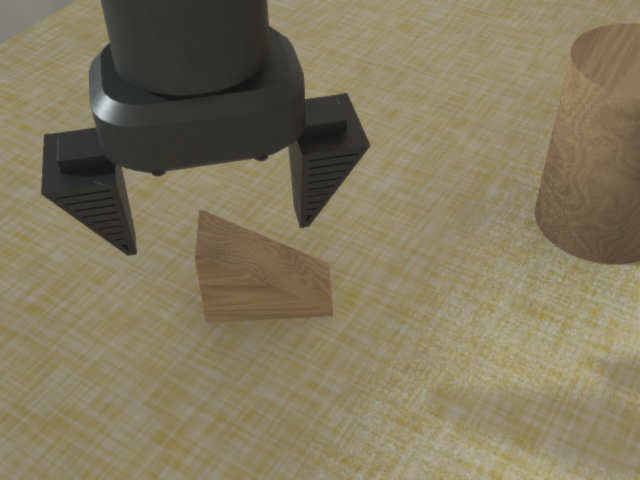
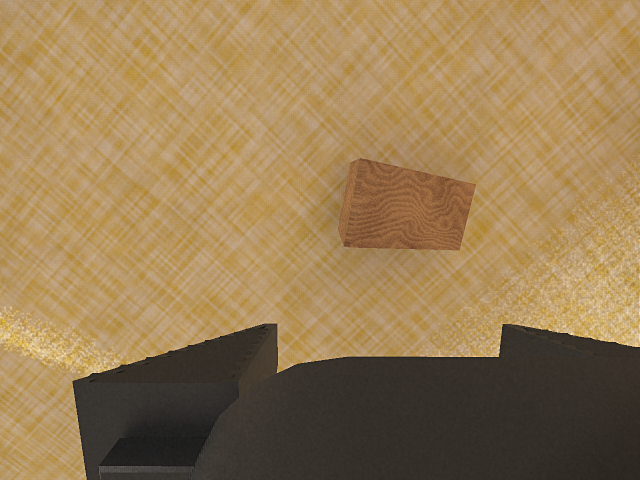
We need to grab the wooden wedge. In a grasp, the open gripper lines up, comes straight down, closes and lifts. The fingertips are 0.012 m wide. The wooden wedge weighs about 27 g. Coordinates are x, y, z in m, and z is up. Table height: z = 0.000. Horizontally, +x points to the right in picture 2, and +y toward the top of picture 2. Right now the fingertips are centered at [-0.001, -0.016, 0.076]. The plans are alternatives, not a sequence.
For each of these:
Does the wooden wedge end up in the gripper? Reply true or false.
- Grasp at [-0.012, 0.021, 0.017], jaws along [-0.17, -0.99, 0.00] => true
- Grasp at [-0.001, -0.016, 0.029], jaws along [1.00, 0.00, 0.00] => false
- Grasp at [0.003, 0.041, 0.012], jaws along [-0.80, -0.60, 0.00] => false
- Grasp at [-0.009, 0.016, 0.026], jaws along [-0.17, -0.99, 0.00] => true
